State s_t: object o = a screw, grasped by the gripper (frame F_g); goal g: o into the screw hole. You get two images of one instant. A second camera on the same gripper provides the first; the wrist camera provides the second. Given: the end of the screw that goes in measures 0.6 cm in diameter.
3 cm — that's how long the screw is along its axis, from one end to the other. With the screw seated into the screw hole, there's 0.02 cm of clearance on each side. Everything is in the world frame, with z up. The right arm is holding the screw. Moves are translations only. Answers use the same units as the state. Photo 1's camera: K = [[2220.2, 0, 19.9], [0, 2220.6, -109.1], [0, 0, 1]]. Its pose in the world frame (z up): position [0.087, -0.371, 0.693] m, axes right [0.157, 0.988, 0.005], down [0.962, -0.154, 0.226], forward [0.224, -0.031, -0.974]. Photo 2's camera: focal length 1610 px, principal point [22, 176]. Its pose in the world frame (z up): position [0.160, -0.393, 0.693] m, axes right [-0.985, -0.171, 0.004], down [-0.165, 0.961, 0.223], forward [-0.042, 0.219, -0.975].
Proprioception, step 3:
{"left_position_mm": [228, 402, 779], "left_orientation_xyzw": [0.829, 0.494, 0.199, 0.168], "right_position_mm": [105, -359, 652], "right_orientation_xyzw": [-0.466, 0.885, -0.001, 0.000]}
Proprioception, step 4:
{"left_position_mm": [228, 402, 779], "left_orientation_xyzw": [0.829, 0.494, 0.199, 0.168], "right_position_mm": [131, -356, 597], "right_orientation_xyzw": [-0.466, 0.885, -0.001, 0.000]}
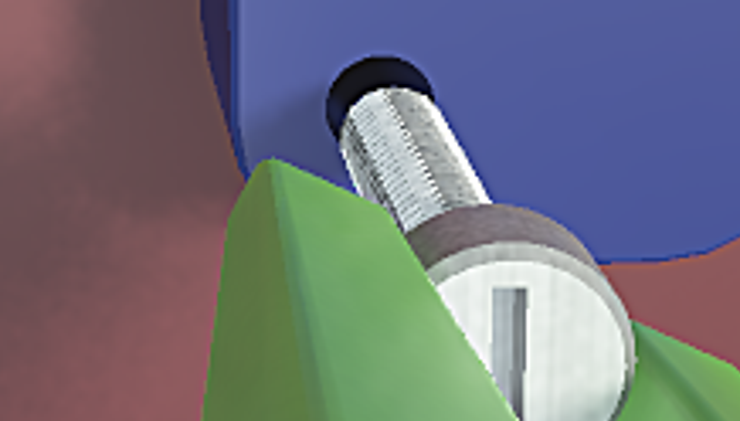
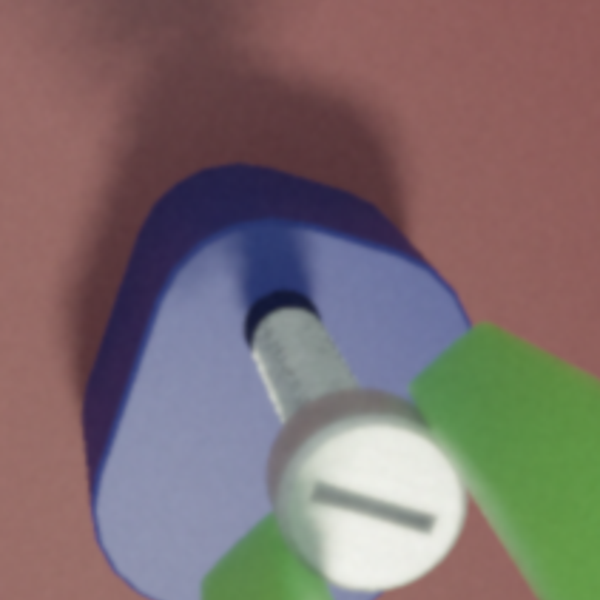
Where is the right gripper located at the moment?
[131, -356, 597]

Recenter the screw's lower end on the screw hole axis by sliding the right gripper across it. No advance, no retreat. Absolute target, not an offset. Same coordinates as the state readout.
[131, -356, 597]
